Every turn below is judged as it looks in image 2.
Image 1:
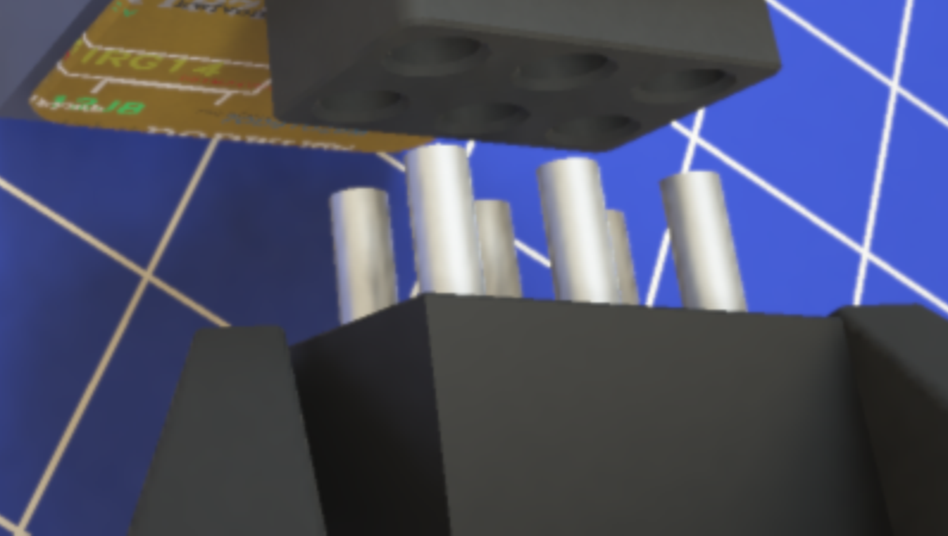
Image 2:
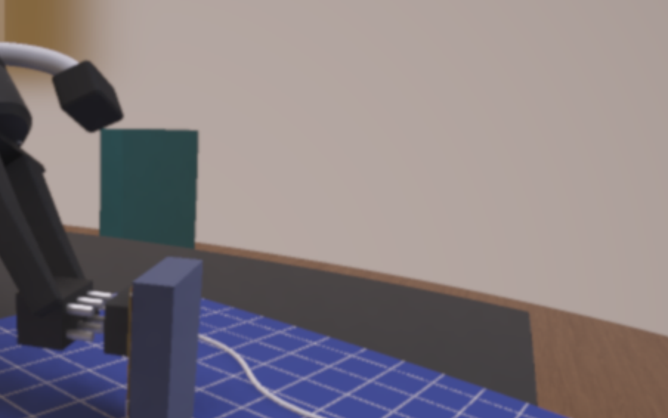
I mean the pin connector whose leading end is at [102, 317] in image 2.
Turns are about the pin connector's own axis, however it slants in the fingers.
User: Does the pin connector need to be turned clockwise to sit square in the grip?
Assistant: Yes
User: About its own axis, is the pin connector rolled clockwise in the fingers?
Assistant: No
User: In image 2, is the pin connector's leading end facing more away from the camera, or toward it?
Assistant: Toward
